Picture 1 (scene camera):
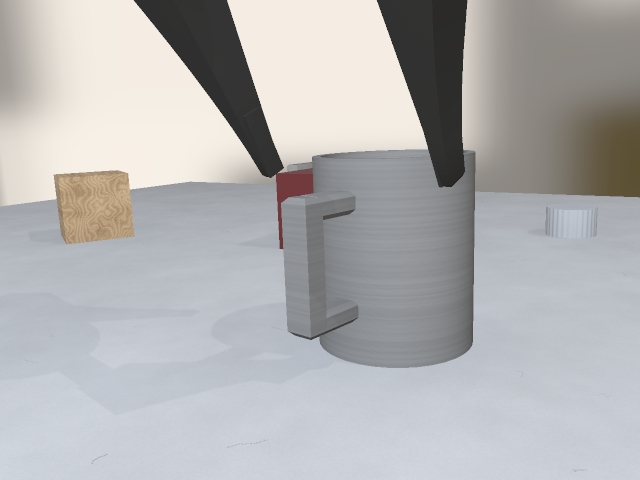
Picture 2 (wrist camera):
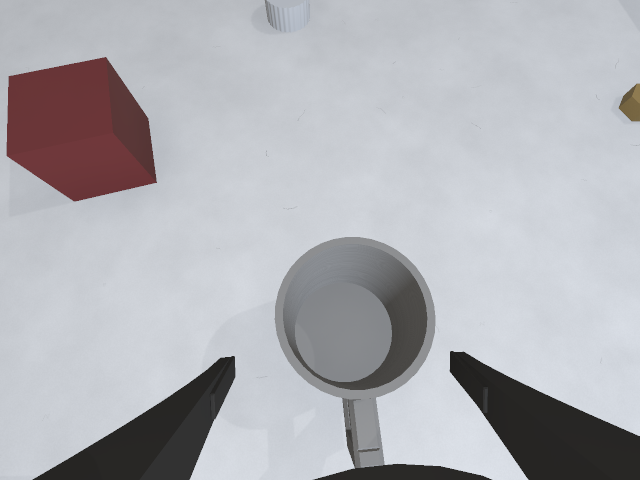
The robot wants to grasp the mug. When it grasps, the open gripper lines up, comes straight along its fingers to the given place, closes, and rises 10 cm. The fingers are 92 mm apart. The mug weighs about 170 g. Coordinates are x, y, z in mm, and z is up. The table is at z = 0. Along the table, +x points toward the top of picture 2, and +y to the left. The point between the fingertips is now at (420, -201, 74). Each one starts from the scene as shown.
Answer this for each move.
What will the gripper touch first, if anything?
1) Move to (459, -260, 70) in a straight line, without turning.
The mug
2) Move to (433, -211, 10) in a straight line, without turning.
Nothing
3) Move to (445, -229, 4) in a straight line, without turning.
The mug
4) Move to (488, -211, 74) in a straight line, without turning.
Nothing
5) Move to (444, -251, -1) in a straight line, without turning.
The mug
